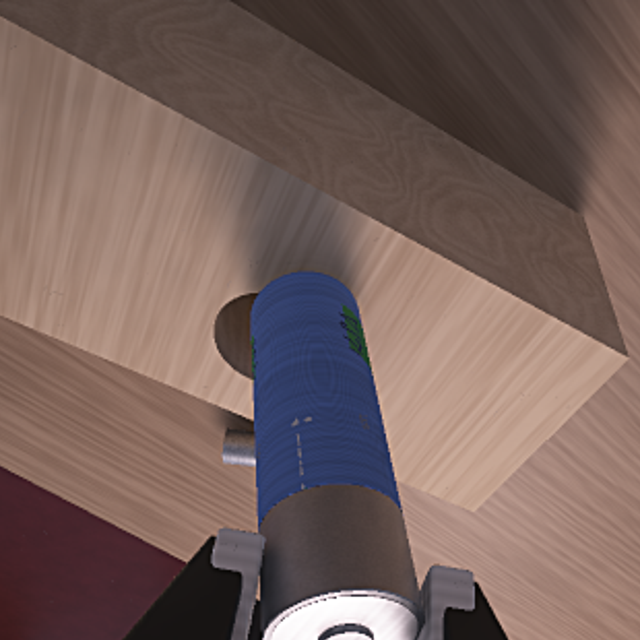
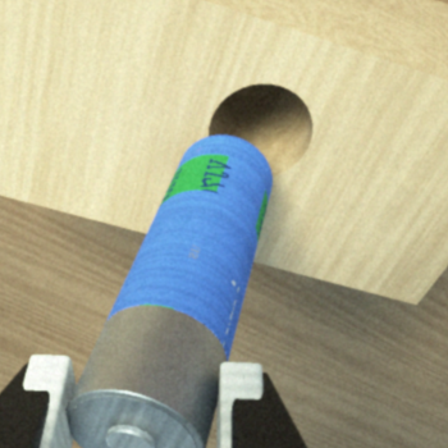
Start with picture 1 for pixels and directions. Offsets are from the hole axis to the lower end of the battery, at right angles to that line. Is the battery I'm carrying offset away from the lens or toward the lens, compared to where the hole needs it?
It's offset toward the lens.
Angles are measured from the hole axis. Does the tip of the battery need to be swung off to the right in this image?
Yes.
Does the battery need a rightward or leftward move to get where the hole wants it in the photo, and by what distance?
Leftward, 6.1 mm
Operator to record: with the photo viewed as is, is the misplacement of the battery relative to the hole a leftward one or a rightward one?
Rightward
